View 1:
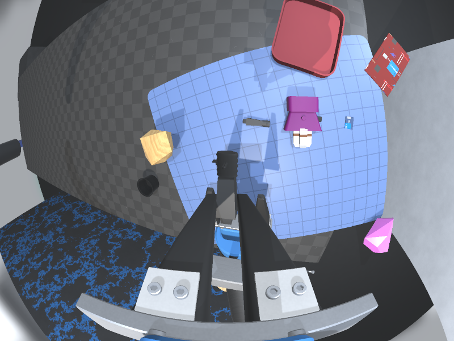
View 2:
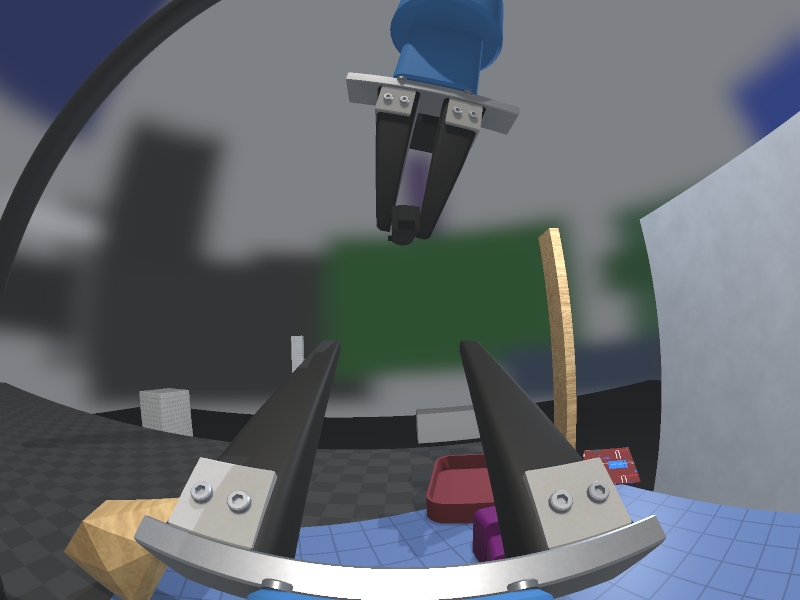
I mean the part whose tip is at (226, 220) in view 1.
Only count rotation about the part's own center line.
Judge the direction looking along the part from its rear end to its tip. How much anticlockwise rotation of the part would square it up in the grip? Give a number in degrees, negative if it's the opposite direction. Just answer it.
+11
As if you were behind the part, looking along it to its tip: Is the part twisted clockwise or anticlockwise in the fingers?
Clockwise
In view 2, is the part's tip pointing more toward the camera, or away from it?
Toward
